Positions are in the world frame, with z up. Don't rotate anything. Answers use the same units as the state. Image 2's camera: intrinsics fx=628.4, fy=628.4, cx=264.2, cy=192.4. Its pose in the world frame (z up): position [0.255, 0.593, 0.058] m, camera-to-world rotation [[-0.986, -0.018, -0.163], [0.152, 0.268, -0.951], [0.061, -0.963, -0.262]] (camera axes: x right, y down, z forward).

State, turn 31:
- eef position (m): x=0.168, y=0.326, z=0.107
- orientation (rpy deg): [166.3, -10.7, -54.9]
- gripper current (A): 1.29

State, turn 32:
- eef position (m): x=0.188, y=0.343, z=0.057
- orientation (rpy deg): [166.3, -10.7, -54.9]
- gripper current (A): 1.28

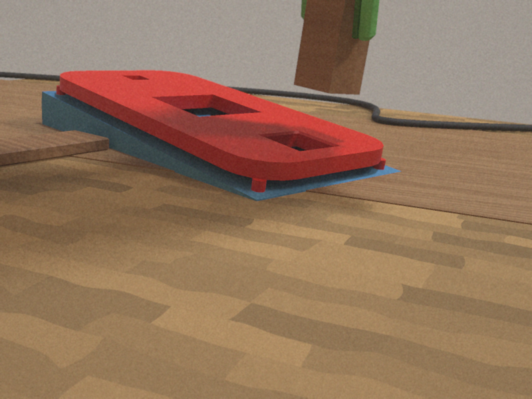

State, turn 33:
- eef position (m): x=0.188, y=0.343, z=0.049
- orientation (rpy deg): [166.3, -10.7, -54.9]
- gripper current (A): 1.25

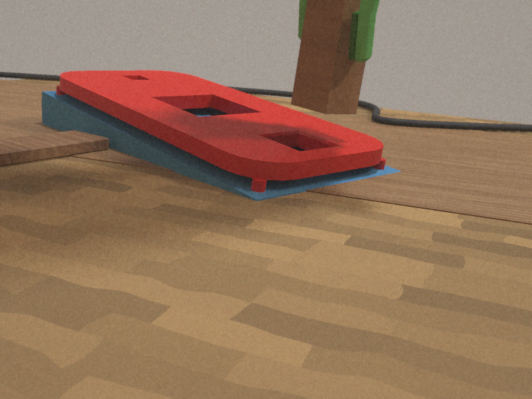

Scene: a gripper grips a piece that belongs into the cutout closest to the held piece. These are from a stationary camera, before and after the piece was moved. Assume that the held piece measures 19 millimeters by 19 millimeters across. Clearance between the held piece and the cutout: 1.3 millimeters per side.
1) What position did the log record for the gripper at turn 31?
x=0.168, y=0.326, z=0.107
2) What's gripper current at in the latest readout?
1.25 A
